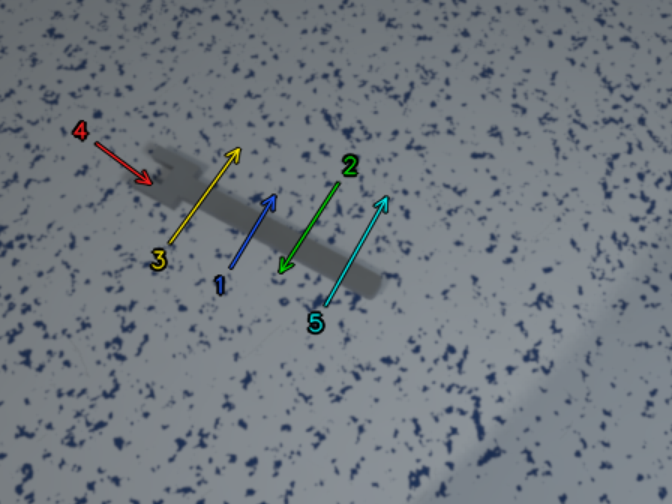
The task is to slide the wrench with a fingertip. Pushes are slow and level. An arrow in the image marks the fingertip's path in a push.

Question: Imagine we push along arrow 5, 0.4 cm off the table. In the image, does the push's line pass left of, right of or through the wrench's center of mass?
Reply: Right of it

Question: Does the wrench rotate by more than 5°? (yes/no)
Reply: yes
